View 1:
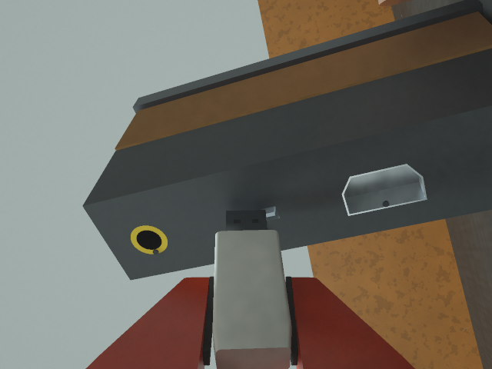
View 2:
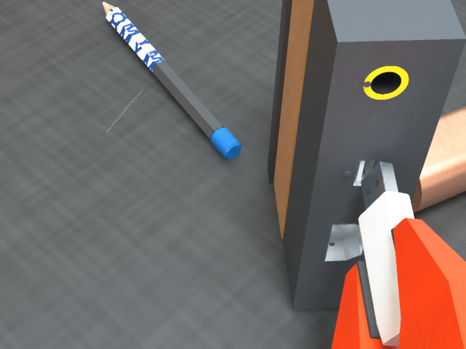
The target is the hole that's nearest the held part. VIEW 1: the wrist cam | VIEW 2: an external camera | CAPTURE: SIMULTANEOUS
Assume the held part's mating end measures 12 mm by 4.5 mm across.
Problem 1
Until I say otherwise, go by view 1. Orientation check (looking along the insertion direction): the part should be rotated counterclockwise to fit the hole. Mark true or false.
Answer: True
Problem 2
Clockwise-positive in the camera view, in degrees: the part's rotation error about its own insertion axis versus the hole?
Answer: 19.0°
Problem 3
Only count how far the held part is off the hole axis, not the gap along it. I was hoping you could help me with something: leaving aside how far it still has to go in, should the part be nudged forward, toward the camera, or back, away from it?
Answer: back
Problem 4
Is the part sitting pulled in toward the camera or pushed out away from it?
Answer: Pulled in toward the camera, 1 mm.
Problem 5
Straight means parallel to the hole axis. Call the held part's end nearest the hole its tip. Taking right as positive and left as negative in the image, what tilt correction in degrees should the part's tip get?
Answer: 7.0°
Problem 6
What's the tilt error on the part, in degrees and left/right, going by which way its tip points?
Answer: 7.0° left
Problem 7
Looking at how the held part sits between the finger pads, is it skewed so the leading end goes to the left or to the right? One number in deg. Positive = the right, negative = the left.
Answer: -2.3
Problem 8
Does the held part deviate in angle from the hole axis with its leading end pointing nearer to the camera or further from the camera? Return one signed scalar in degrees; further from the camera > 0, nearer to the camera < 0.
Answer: 3.1
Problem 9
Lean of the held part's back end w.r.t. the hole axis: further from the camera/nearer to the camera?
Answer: nearer
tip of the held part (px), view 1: [245, 215]
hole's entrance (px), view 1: [258, 216]
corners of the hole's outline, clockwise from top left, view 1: [237, 214], [275, 206], [279, 218], [242, 226]
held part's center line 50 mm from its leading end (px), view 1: [253, 351]
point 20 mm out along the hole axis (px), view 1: [253, 261]
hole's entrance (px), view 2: [363, 173]
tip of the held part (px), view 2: [376, 172]
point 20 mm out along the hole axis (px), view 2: [376, 224]
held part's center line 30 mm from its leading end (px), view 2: [393, 260]
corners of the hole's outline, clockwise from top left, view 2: [359, 160], [374, 159], [368, 185], [353, 185]
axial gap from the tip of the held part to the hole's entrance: 2 mm
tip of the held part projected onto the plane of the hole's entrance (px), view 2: [374, 166]
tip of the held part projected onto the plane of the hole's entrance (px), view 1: [246, 211]
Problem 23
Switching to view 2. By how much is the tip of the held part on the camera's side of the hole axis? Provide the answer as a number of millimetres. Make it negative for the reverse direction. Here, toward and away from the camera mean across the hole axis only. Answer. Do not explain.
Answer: 2
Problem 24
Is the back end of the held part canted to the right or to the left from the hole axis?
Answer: left
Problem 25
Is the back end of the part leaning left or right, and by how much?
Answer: Left, 2.6°
